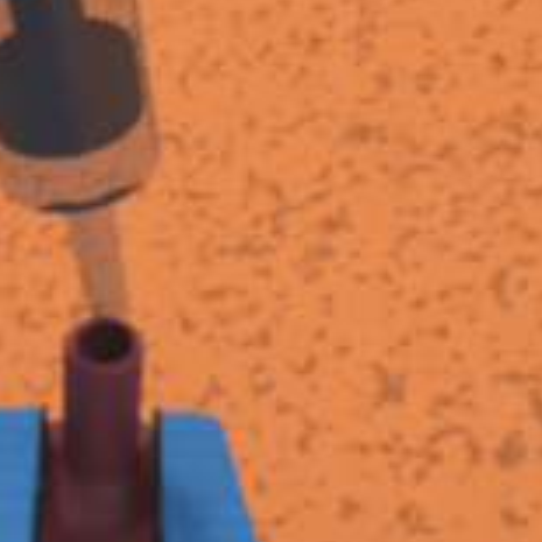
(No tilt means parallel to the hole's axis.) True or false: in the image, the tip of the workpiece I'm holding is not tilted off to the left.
True
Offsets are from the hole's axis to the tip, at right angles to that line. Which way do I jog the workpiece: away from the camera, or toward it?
toward
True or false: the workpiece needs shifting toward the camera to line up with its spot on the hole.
True
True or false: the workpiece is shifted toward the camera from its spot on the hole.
False
